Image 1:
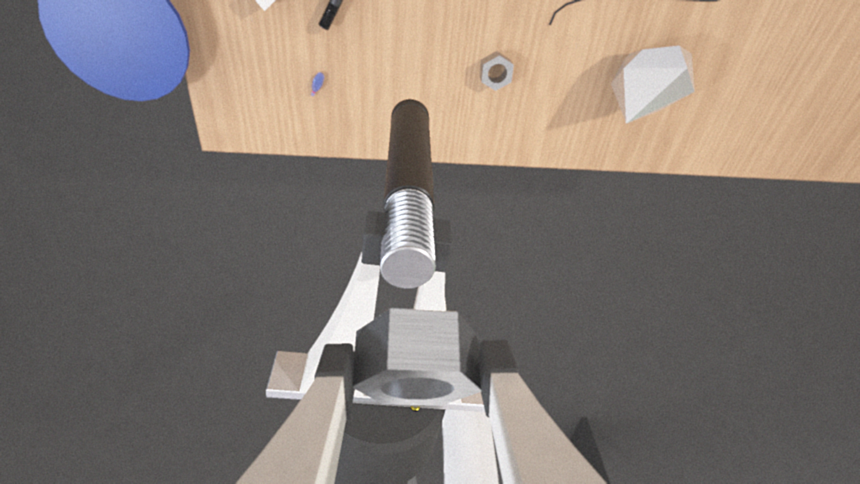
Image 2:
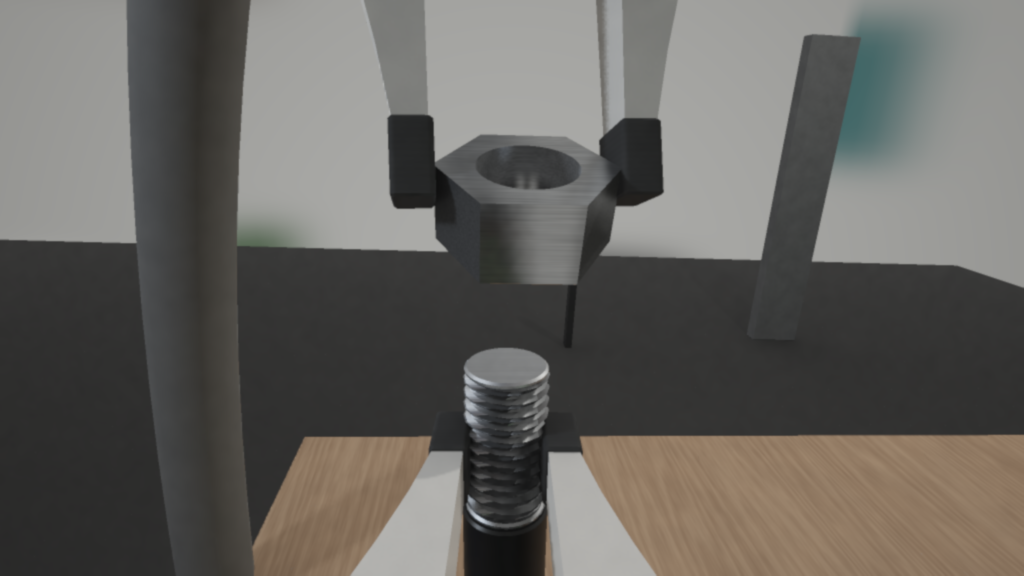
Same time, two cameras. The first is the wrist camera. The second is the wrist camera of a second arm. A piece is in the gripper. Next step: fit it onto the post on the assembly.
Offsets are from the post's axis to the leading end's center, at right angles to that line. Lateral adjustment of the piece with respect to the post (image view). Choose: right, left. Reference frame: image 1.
Left

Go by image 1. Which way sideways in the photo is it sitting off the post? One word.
right

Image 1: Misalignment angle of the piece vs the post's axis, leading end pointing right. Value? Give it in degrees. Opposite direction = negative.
+1

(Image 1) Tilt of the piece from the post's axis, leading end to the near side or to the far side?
near side

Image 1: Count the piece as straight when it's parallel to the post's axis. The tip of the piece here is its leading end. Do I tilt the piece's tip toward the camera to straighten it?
No.
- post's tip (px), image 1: (407, 269)
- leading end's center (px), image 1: (418, 332)
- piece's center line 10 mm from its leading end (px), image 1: (417, 365)
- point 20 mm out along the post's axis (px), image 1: (407, 311)
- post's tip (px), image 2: (506, 364)
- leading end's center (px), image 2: (523, 241)
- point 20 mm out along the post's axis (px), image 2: (507, 280)
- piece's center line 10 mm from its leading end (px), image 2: (526, 198)
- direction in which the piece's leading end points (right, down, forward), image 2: [-0.04, 0.81, 0.59]
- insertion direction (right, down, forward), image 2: [-0.01, 0.95, 0.31]
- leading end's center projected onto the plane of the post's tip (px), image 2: (521, 363)
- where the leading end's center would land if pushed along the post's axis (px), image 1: (417, 269)

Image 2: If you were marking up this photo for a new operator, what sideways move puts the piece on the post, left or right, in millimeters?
Left, 3 mm

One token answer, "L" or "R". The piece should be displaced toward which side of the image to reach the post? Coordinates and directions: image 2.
L
